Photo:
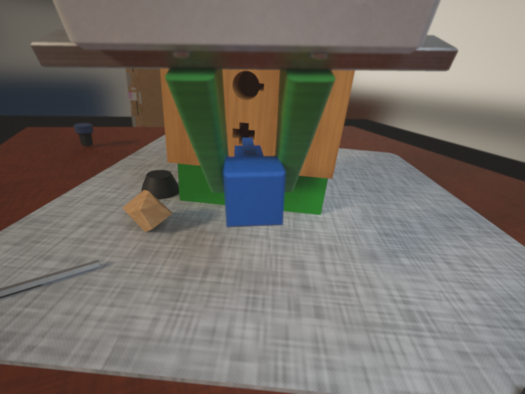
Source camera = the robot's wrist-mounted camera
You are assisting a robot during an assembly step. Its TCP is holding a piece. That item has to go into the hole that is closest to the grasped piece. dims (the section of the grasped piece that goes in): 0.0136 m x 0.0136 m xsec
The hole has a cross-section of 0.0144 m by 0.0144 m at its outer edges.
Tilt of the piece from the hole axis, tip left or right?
left
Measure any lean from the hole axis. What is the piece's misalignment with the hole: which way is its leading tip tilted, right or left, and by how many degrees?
Left, 8.9 degrees
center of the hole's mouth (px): (243, 134)
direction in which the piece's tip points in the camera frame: [-0.09, -0.42, 0.91]
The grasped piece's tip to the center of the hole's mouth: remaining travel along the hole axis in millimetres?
Hard to tell when looking along the axis: roughly 17 to 36 mm. A look from the side would settle it.
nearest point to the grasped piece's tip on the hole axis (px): (235, 147)
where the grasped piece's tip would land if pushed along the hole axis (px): (253, 136)
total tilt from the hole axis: 8.9°
